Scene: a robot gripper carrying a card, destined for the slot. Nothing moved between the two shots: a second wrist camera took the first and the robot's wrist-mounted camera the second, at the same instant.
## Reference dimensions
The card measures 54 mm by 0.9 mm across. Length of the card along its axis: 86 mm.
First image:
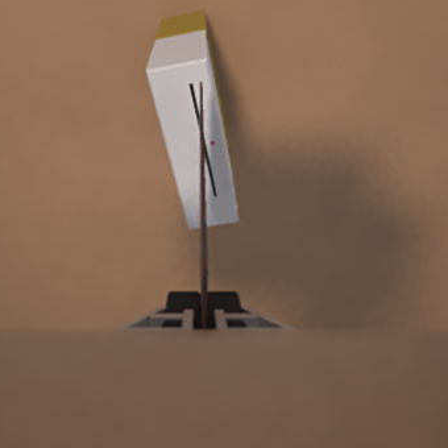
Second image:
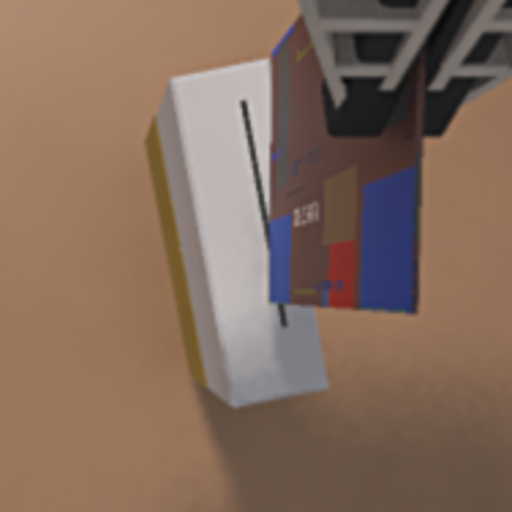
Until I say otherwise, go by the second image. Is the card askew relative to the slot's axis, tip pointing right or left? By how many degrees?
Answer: 0°

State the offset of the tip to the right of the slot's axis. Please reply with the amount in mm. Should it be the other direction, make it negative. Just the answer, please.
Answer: -1.5

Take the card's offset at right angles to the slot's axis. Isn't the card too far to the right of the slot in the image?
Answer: No

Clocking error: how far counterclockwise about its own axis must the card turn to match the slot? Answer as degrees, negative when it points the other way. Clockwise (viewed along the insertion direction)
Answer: +11

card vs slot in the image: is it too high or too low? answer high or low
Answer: high

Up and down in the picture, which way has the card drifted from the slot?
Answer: Up

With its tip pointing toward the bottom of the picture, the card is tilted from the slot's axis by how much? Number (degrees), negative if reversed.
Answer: 0

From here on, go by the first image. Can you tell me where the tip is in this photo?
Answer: (200, 149)

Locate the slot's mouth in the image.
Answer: (204, 144)

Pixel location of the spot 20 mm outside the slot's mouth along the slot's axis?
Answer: (205, 170)

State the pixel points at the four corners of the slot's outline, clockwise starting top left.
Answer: (189, 85), (193, 85), (216, 194), (213, 195)

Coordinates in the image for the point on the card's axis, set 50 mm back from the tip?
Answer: (202, 242)

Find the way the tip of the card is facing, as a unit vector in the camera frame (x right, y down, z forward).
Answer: [0.00, -0.46, 0.89]

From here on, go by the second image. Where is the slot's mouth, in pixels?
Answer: (264, 215)

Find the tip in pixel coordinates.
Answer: (271, 179)

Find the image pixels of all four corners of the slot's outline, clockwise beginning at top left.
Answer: (240, 104), (246, 103), (287, 323), (281, 324)

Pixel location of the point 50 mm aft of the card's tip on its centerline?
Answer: (336, 139)

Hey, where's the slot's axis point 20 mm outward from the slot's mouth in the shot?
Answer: (283, 206)

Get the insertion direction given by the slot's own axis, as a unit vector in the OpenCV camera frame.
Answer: [-0.01, -0.08, 1.00]

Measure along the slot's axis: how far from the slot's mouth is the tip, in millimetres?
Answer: 15.2 mm

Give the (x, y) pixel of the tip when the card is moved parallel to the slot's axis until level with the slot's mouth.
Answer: (258, 188)

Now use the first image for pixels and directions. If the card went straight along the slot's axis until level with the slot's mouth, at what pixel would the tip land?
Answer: (200, 130)
